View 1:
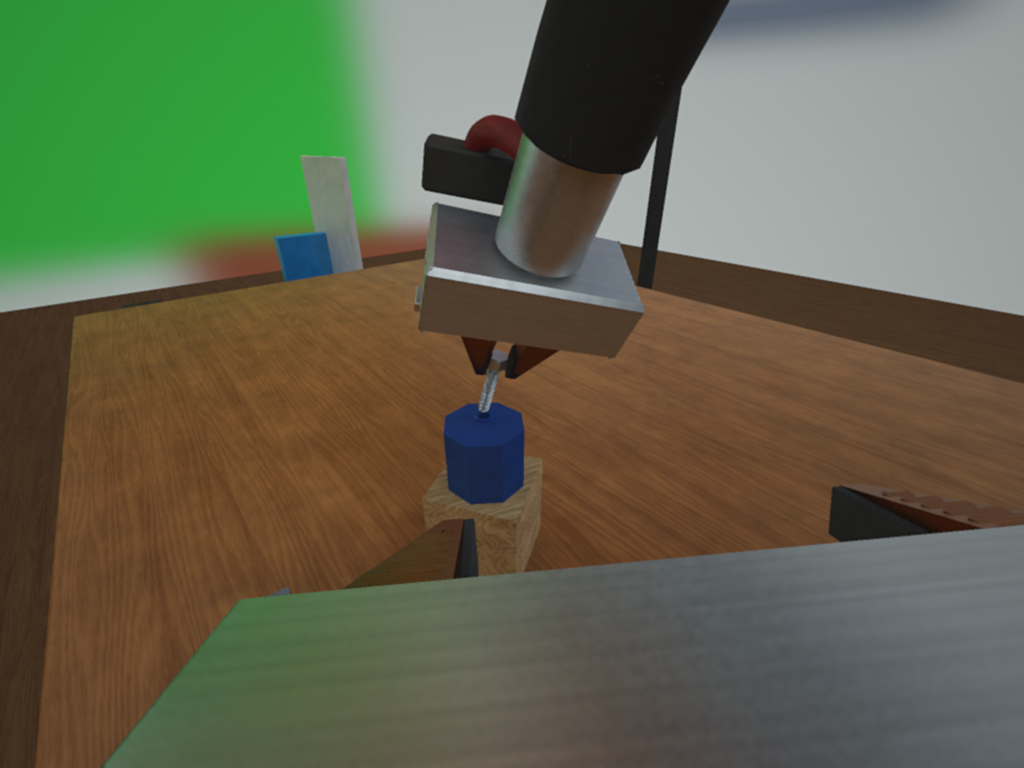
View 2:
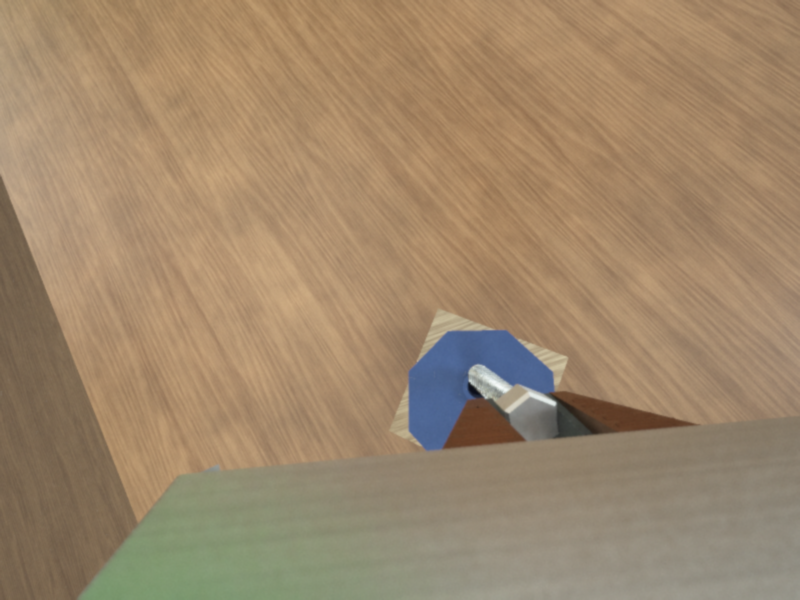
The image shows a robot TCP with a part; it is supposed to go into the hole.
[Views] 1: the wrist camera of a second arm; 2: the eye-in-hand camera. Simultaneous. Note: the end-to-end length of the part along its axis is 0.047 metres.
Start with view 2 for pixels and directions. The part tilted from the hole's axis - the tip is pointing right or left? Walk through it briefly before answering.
Tip at x=478, y=375
30 mm back along its center line: x=507, y=400
If it were straight, that would be at x=481, y=375
The difference has a component of 25.3 px right
At about 3.66 px/mm, that's 25.3 / 3.66 = 6.9 mm
Its rear end leans asin(6.9 / 30) = 13° that way, so its tip points left
Answer: Left

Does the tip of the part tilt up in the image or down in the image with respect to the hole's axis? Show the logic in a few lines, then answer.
Tip at x=478, y=375
30 mm back along its center line: x=507, y=400
If it were straight, that would be at x=481, y=375
The difference has a component of 25.0 px down in the image
At about 3.66 px/mm, that's 25.0 / 3.66 = 6.8 mm
Its rear end leans asin(6.8 / 30) = 13° that way, so its tip points up in the image
Answer: Up

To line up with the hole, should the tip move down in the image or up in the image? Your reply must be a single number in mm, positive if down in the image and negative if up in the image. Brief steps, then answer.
Tip at x=478, y=375, hole at x=478, y=387
Gap along the axis ≈ 3.5 mm
Pushed straight in, it lands at x=478, y=375
Its miss has a component of 11.8 px up in the image
Scale that way ≈ 2.76 px/mm
Offset = 11.8 / 2.76 = 4.3 mm
Answer: 4.3

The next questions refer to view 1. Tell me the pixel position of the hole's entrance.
x=483, y=415

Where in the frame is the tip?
x=483, y=408

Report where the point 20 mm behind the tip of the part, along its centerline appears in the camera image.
x=489, y=387

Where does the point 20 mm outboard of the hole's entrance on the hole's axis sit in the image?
x=482, y=390

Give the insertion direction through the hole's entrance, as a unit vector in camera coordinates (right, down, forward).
[0.00, 0.88, 0.47]

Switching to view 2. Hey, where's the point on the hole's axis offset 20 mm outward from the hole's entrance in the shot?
x=480, y=389

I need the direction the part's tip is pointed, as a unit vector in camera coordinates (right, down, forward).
[-0.05, -0.02, 1.00]

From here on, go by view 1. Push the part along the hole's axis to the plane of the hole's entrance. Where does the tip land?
x=483, y=412

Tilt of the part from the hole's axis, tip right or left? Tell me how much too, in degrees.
Left, 13 deg

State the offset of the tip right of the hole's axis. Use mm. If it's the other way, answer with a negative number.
-0.1
